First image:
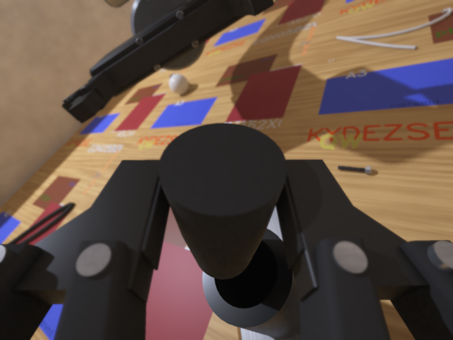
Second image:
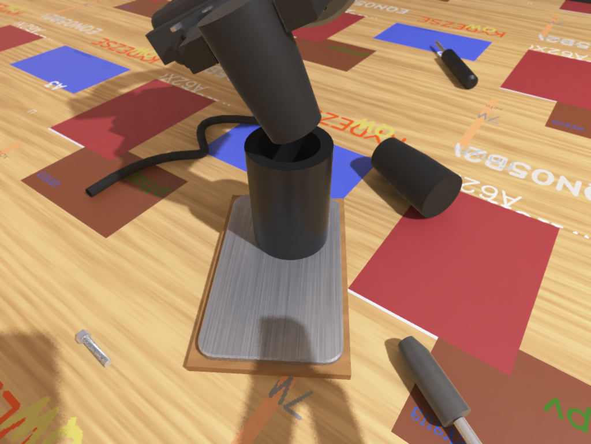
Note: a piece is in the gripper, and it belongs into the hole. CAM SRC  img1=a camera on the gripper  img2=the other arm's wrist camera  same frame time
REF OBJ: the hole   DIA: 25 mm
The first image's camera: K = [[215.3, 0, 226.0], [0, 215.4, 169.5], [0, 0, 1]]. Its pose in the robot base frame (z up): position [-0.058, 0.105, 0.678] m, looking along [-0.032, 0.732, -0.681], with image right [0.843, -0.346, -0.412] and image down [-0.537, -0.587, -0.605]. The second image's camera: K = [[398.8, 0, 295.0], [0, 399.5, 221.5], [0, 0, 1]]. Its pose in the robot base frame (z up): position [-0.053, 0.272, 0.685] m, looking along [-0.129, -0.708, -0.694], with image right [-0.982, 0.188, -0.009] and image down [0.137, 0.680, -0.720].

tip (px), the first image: (223, 248)
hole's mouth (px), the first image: (244, 268)
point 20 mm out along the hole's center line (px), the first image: (221, 249)
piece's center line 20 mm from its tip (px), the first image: (223, 220)
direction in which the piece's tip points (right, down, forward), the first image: [-0.01, 0.68, 0.74]
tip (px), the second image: (295, 127)
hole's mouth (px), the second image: (288, 143)
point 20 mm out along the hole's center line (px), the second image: (287, 96)
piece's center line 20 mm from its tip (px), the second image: (270, 77)
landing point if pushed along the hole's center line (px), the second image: (295, 151)
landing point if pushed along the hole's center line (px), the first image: (234, 258)
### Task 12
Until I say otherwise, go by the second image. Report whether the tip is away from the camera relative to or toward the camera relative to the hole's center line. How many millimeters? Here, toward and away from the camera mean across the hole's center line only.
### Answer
5 mm toward
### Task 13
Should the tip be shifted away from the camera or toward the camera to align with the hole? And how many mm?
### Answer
5 mm away
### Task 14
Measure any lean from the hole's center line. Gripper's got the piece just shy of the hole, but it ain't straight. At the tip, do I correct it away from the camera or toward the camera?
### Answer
Away
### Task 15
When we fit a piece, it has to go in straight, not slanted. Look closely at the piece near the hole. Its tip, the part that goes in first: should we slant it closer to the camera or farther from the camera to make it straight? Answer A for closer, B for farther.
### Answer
B
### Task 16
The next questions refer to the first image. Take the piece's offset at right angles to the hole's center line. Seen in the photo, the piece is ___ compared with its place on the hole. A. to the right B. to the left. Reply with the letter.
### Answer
B
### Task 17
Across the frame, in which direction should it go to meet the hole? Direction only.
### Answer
right
